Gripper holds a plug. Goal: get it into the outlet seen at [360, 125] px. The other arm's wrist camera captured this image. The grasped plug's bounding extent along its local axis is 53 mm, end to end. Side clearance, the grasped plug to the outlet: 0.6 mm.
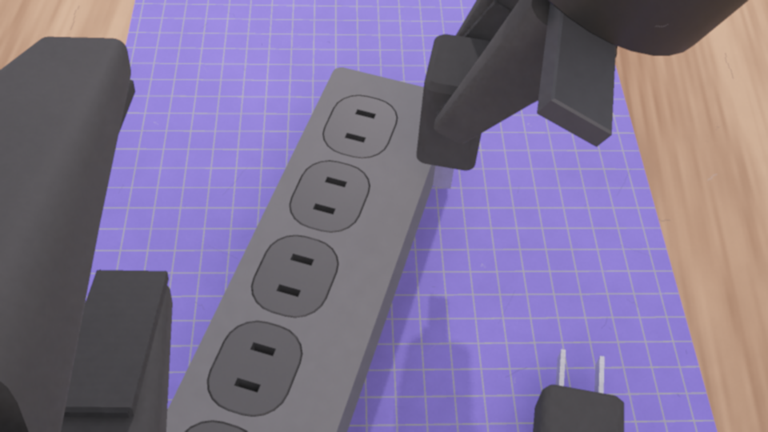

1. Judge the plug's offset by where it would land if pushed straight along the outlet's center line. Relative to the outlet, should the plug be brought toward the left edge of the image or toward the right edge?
It should be brought toward the left edge.

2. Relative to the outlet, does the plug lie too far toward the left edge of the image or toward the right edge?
It lies too far toward the right edge.

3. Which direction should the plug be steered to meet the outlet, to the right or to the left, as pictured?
It should be steered to the left.

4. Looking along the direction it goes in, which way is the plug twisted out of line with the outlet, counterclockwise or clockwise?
It's twisted 5.7° counterclockwise out of line.

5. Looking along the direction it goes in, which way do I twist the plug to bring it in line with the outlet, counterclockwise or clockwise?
Twist it 5.7° clockwise.

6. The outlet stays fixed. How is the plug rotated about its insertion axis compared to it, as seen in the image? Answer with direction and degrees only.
counterclockwise 5.7 degrees

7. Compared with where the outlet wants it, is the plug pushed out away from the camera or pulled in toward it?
Pulled in

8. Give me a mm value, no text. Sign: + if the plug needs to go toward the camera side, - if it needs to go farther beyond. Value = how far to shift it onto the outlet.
-25

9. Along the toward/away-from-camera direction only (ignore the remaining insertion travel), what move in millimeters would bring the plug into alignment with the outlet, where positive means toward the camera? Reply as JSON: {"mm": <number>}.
{"mm": -25}
